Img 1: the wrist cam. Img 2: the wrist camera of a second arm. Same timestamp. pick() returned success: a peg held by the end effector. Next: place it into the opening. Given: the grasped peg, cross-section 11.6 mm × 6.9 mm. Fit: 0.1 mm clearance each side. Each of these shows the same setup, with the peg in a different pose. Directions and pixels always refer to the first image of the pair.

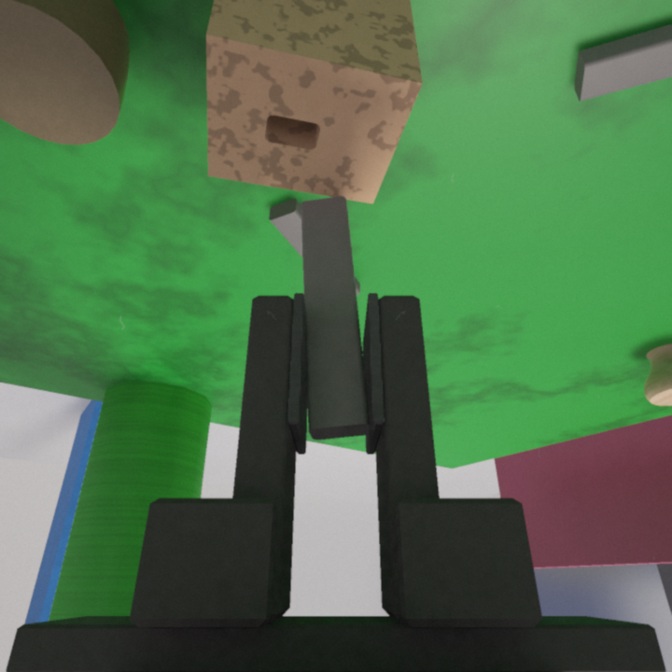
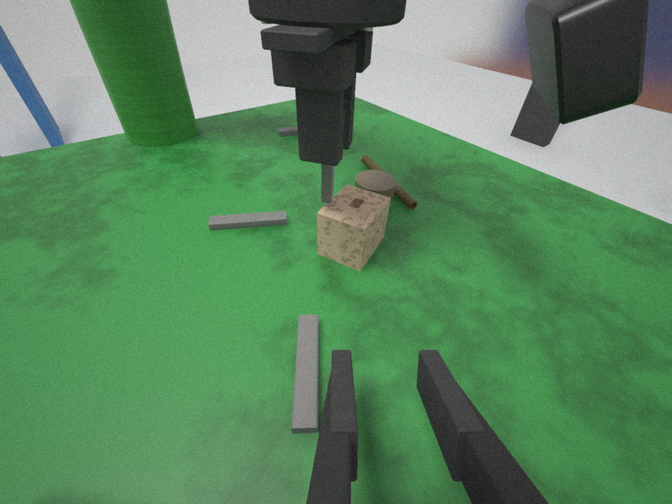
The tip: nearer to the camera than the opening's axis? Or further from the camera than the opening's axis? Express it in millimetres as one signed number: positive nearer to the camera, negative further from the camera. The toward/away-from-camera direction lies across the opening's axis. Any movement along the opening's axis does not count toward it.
-18.4
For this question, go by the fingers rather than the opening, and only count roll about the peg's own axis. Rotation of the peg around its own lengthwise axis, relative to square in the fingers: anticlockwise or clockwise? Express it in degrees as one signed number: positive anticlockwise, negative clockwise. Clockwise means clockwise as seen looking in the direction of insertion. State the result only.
7
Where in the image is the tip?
(324, 208)
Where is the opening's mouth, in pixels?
(292, 133)
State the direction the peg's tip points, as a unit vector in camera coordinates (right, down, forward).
[-0.06, -0.86, 0.50]

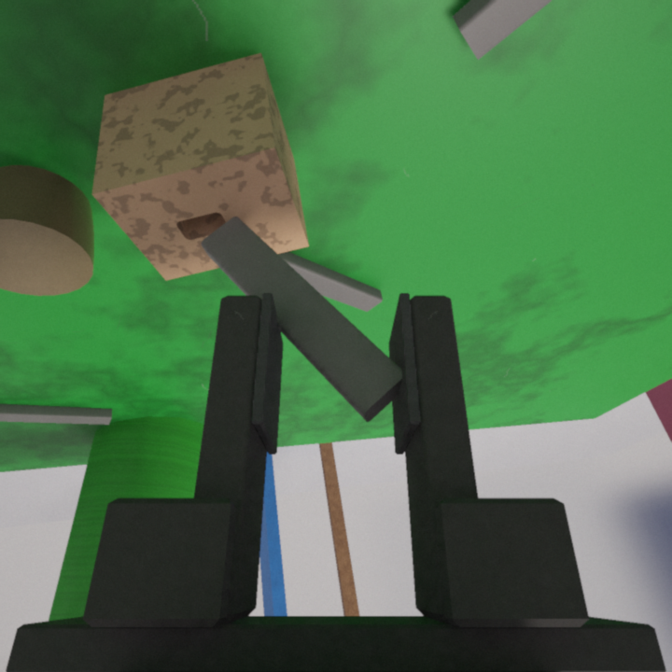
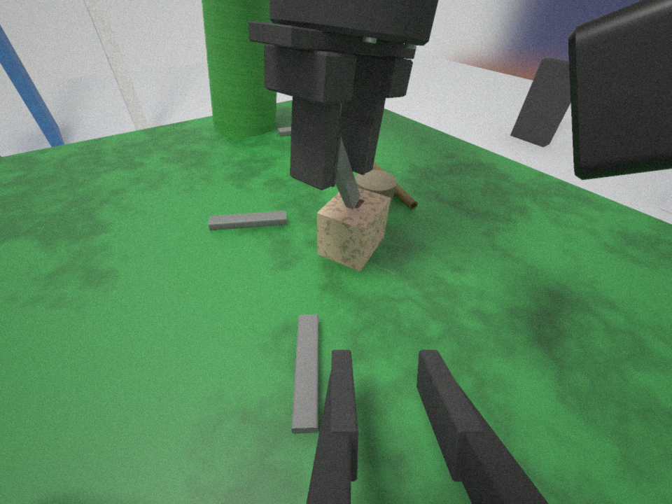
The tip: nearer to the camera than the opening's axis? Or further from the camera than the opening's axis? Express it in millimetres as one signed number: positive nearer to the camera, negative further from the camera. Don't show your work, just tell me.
1.0
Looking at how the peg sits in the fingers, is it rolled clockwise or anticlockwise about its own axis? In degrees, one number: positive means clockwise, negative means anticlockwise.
-12
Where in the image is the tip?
(223, 237)
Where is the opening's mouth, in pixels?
(203, 226)
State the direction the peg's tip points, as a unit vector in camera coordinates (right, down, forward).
[-0.65, -0.63, 0.44]

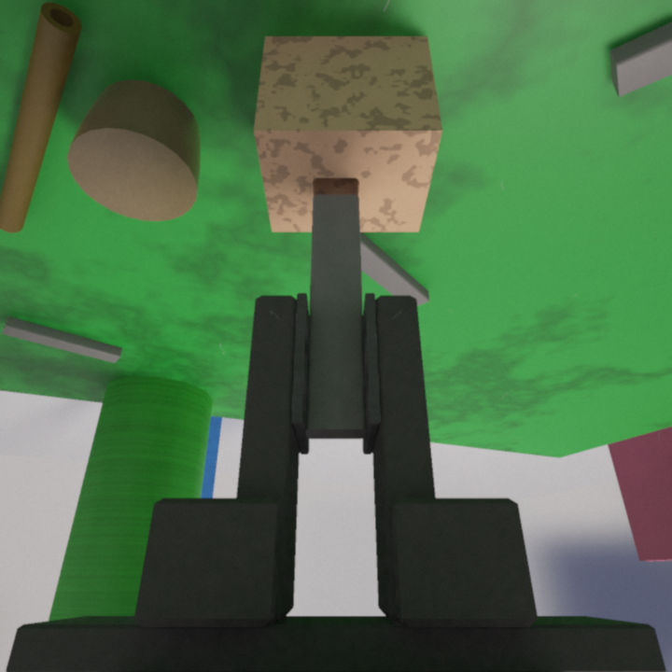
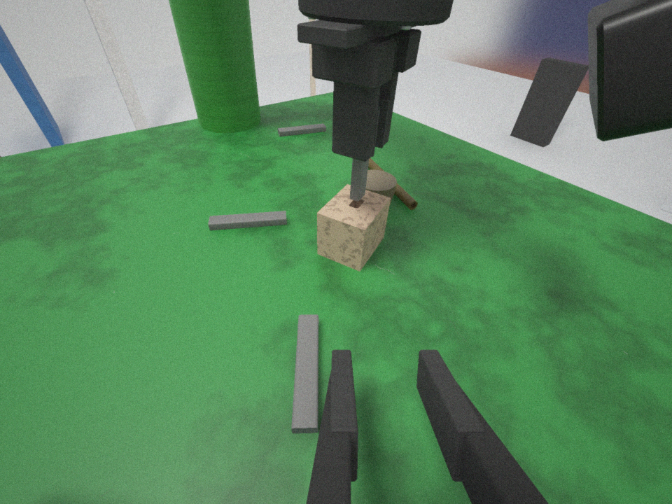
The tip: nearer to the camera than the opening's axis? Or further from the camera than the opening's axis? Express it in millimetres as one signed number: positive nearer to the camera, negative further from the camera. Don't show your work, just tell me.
0.0
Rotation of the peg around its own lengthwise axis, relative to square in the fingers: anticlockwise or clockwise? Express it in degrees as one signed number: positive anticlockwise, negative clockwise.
0
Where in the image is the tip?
(336, 204)
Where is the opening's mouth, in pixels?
(336, 188)
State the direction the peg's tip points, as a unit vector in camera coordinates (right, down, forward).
[0.00, -0.88, 0.47]

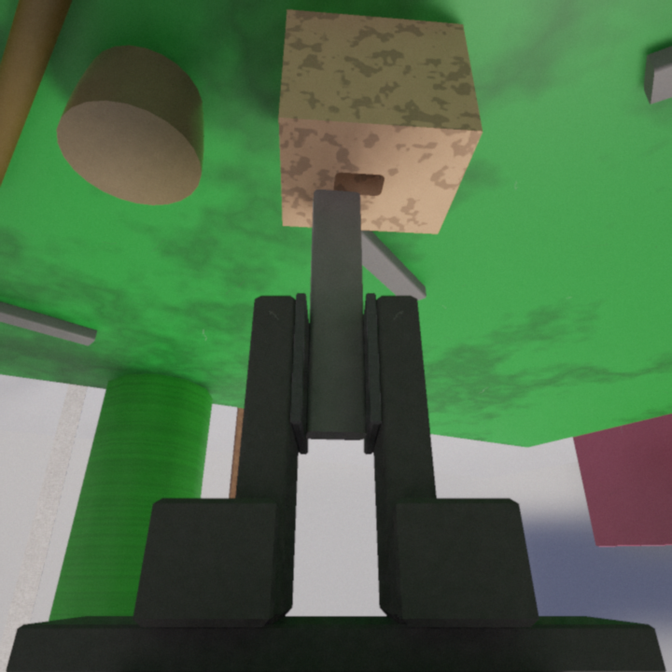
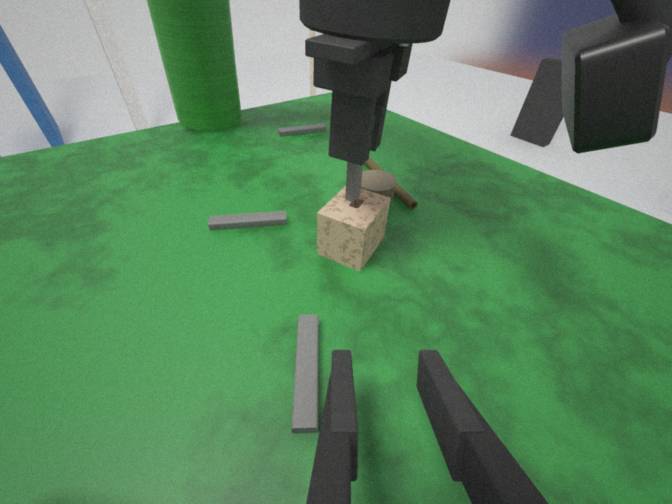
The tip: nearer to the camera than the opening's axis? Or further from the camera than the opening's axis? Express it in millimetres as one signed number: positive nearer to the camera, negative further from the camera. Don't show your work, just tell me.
-5.2
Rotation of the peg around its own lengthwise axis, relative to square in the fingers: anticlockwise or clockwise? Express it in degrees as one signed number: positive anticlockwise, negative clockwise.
-6
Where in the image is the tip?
(336, 200)
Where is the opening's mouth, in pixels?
(358, 184)
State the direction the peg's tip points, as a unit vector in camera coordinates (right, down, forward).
[0.00, -0.90, 0.43]

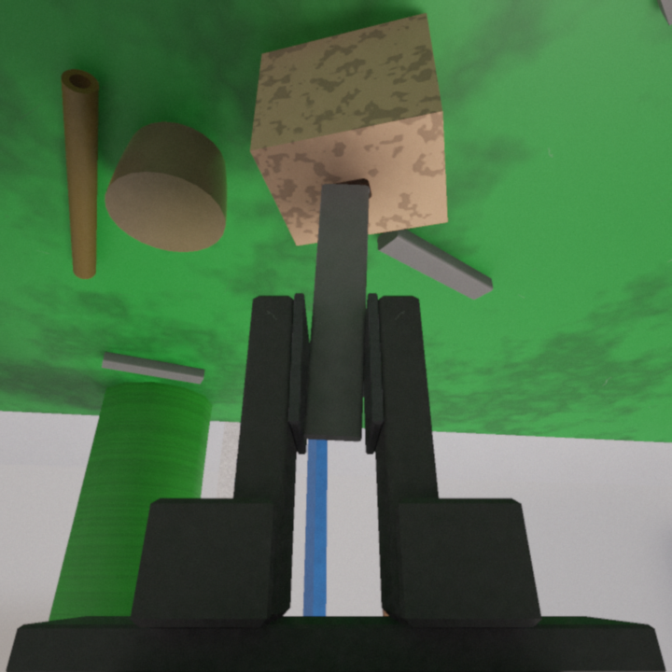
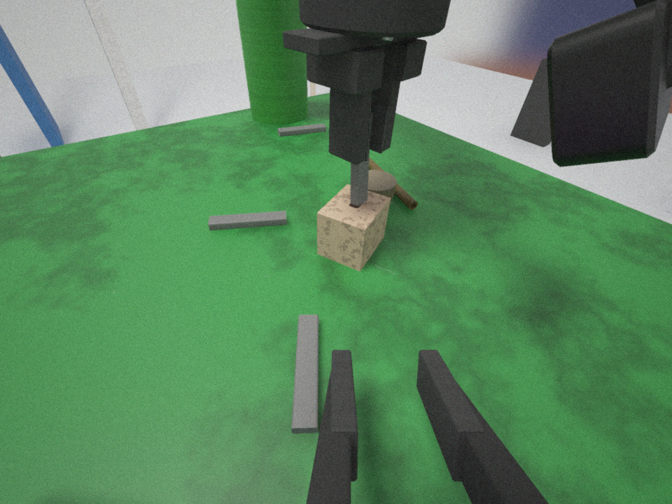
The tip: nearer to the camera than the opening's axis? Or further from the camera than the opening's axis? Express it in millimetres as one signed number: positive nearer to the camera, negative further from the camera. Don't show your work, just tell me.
1.4
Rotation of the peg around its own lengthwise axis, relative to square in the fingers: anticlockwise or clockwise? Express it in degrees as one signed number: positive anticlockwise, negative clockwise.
0
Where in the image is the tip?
(345, 193)
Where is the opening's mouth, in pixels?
(347, 192)
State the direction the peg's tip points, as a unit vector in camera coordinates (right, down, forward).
[0.05, -0.93, 0.35]
